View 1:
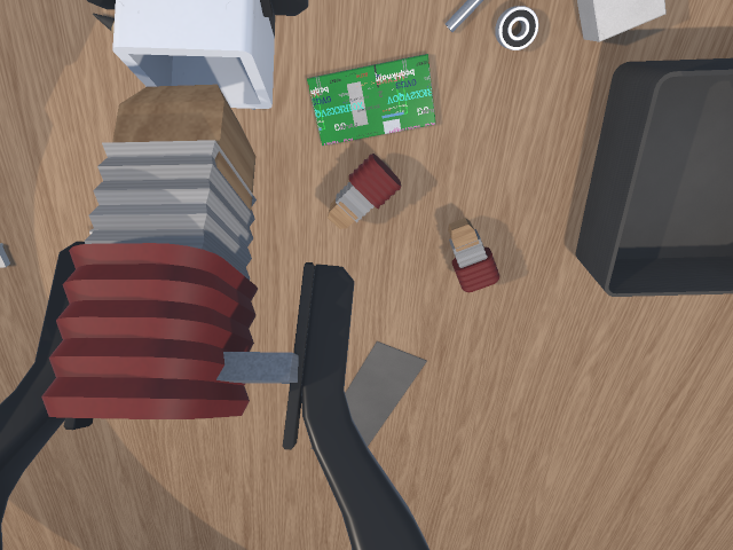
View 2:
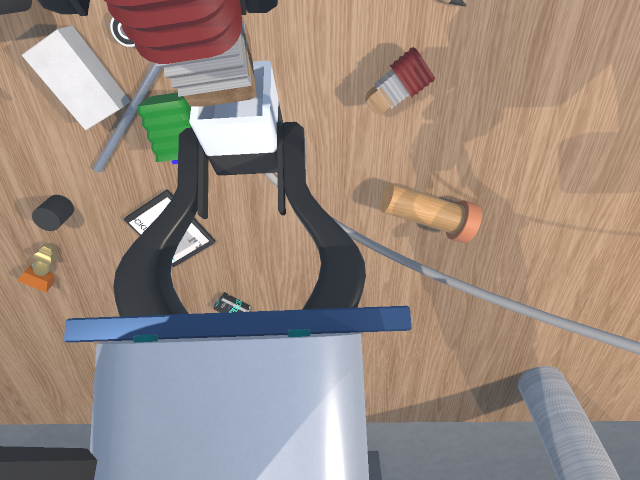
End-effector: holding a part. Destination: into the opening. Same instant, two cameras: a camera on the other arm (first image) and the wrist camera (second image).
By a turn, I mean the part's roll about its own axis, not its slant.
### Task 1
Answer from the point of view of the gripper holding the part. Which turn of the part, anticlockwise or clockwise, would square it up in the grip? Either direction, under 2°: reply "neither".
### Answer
clockwise

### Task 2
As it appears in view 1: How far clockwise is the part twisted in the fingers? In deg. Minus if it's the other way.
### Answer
-6

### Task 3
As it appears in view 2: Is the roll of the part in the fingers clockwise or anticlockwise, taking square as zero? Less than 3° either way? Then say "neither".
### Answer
anticlockwise

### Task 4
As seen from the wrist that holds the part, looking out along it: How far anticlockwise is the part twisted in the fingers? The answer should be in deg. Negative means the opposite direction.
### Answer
6
